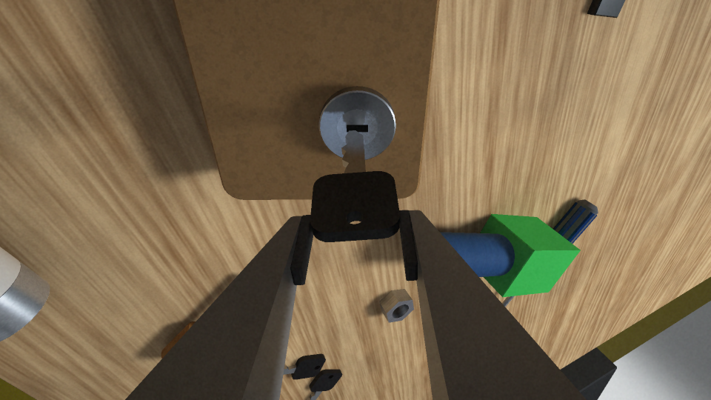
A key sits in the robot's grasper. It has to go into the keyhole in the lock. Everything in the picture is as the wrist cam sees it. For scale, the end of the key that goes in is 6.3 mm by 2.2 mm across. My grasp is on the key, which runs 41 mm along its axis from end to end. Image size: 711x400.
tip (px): (352, 133)
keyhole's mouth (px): (357, 128)
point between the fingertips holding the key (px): (355, 219)
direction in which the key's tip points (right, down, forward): [-0.02, -0.67, 0.74]
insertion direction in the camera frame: [0.00, -0.60, 0.80]
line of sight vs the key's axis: 32.5°
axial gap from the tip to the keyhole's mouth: 3 mm
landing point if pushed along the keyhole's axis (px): (352, 128)
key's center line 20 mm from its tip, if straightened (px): (351, 170)

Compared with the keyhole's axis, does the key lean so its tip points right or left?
left

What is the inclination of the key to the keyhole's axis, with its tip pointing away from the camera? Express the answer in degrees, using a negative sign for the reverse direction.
-5.3

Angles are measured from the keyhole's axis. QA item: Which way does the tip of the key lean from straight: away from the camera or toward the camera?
The tip leans 5.3° toward the camera.
